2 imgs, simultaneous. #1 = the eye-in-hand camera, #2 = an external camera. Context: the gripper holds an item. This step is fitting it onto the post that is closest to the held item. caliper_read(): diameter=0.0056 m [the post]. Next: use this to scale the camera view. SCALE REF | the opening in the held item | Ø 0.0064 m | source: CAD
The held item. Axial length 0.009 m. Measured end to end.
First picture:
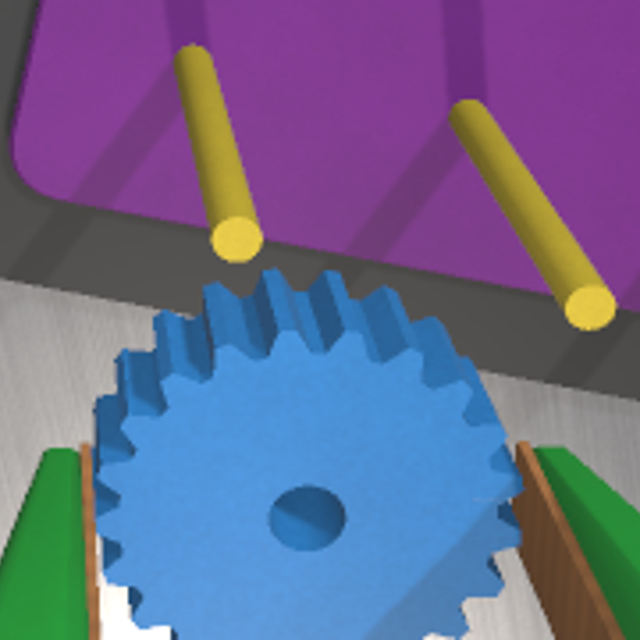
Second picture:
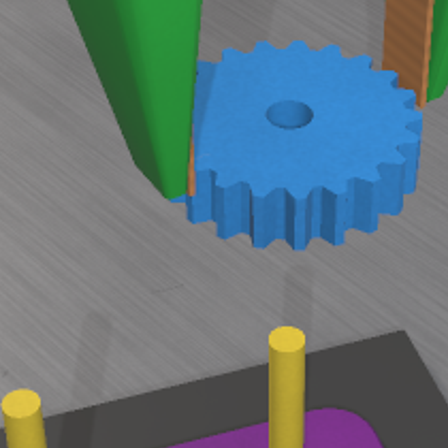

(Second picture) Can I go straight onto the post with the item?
Yes. It's lined up and straight, so slide it straight on.
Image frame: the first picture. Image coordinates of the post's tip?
[237, 239]
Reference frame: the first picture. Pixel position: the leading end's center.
[289, 446]
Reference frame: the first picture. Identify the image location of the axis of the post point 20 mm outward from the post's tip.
[265, 352]
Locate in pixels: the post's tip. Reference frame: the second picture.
[286, 339]
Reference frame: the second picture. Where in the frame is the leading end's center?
[288, 165]
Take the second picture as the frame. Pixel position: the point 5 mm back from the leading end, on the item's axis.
[289, 136]
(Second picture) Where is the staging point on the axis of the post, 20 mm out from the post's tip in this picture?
[287, 238]
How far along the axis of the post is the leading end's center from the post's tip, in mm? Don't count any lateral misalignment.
33.3 mm
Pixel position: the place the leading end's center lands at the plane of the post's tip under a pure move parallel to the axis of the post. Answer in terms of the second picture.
[287, 339]
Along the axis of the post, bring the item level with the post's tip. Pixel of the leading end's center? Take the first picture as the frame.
[237, 239]
